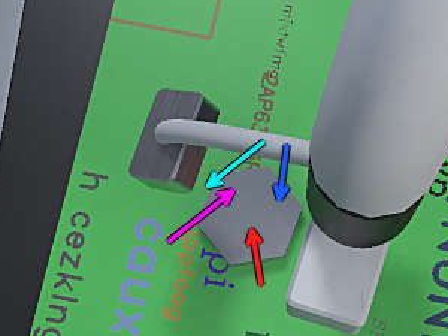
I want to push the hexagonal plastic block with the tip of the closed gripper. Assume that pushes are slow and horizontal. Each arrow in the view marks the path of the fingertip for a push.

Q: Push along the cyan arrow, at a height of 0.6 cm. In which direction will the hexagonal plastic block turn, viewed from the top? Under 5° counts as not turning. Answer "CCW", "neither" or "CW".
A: CCW
